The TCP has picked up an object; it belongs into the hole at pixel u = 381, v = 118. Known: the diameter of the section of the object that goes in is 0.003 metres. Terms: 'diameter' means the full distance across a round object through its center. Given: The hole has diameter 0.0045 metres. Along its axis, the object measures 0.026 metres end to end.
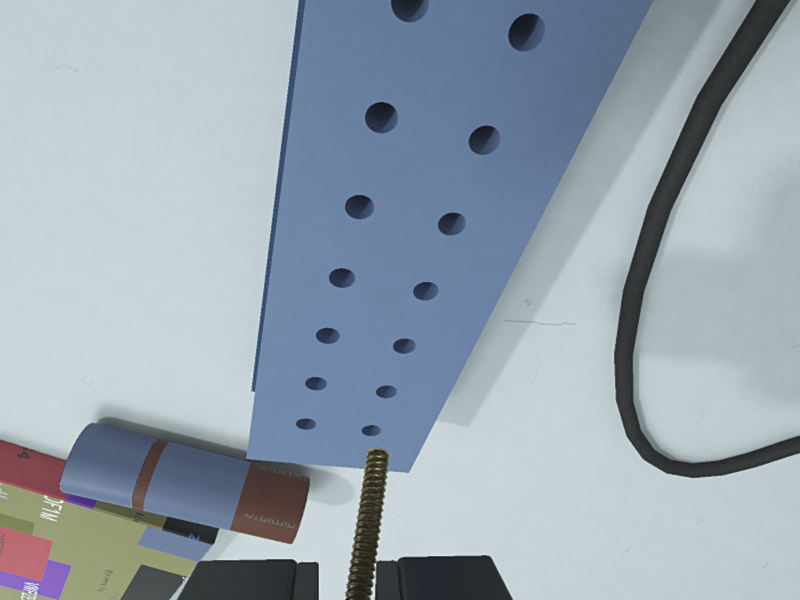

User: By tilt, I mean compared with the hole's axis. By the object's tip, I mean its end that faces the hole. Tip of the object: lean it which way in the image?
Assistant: Left

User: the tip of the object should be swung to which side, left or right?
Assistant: left

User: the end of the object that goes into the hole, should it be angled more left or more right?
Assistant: left

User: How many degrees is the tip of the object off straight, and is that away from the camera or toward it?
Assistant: 5°, toward the camera

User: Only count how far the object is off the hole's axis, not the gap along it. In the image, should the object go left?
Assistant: No

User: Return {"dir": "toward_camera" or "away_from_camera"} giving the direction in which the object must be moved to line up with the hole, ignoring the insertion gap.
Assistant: {"dir": "toward_camera"}

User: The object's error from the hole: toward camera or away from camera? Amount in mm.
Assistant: Away from camera, 26.2 mm.
